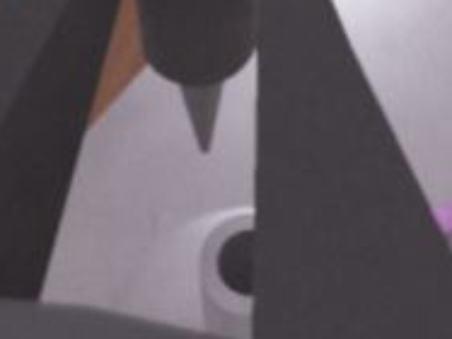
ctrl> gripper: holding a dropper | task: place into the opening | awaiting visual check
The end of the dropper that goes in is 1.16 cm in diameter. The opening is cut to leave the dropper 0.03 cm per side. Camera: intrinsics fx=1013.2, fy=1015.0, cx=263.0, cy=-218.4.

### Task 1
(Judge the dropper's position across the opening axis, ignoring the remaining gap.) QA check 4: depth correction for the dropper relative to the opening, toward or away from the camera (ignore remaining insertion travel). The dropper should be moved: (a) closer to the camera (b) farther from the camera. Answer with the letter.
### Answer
a
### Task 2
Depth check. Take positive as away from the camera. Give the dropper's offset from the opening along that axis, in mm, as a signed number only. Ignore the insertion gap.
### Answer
+20.7
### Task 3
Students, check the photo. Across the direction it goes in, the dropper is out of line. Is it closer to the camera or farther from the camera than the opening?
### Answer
Farther
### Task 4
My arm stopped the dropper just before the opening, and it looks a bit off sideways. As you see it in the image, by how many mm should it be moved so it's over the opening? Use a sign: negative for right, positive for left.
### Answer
-7.6 mm
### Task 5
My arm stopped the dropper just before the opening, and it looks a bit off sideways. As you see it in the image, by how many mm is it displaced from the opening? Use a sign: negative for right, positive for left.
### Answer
+7.6 mm
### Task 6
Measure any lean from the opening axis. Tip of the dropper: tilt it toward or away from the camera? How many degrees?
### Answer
Toward, 2°
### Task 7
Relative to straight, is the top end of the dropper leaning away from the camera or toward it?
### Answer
It leans 2 degrees toward the camera.
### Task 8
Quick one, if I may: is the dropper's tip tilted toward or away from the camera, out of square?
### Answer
Away
